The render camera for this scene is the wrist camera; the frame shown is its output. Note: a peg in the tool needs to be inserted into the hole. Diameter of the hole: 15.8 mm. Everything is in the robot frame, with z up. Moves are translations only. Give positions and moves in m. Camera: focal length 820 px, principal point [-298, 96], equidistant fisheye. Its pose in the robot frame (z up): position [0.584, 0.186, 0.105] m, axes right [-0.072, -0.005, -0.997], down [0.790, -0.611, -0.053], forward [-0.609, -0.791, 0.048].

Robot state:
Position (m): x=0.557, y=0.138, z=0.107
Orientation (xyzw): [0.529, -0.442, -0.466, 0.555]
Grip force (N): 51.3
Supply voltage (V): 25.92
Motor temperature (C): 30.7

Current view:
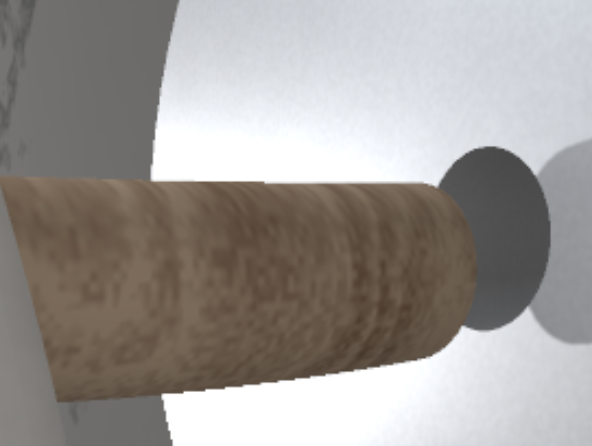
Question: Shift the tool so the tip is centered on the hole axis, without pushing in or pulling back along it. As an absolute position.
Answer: x=0.556, y=0.142, z=0.107
